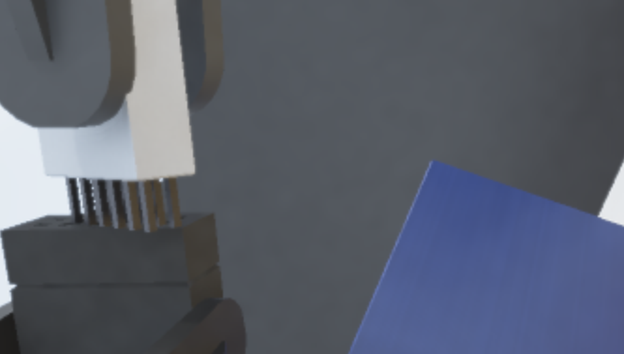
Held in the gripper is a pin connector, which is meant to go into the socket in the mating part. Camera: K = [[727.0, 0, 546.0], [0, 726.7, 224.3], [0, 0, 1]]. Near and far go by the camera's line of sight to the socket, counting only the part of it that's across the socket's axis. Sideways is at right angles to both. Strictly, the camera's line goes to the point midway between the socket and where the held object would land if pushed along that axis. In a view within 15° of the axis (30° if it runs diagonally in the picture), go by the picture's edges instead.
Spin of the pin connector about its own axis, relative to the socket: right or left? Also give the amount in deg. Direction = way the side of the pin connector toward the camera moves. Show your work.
Across its leading end, its midline runs from [108, 227] to [141, 222]
Matched to the socket, that would run from [116, 227] to [133, 222]
So it's rolled about 32° left
So: left, 32 degrees
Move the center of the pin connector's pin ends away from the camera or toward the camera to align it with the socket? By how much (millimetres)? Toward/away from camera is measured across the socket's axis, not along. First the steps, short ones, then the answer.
Leading end at [125, 224], socket at [112, 220]
Gap along the axis ≈ 0.6 mm
Pushed straight in, it lands at [125, 229]
Its miss has a component of 9.6 px toward the camera
Scale that way ≈ 1.29 px/mm
Offset = 9.6 / 1.29 = 7.4 mm
So: away, 7.4 mm
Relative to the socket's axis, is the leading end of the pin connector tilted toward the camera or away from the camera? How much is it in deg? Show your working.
If it were straight, the pin connector would be seen about 79° from end-on
It's seen about 82° from end-on
Its tail end leans 82 - 79 = 3° away from the camera, so its leading end points toward the camera
So: toward, 3 degrees
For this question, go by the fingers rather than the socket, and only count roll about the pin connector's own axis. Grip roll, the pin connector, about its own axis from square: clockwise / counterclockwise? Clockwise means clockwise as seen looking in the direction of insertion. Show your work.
Across its leading end, its midline runs from [108, 227] to [141, 222]
Square in the fingers, that would run from [113, 227] to [137, 221]
So it's rolled about 20° clockwise
So: clockwise
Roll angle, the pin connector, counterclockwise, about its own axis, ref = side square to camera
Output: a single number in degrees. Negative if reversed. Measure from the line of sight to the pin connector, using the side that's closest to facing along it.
30
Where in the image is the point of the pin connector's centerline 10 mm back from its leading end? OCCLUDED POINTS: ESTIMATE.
[115, 152]
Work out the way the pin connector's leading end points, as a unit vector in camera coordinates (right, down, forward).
[0.03, 0.98, 0.18]
